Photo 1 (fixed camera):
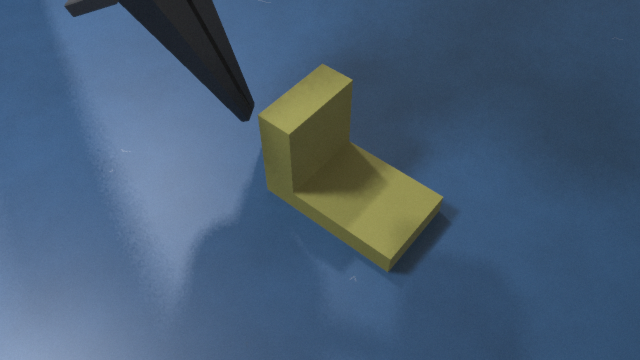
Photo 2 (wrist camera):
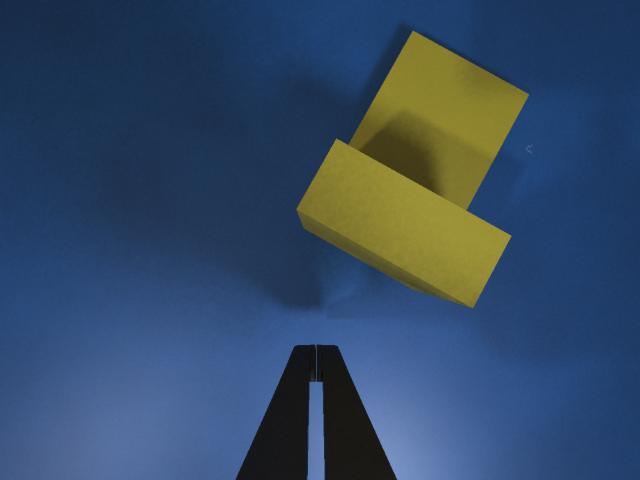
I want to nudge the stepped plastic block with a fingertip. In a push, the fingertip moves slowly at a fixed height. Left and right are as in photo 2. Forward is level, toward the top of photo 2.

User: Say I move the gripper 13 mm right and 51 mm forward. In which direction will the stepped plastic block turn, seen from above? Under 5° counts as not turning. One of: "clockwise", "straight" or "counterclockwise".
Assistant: clockwise
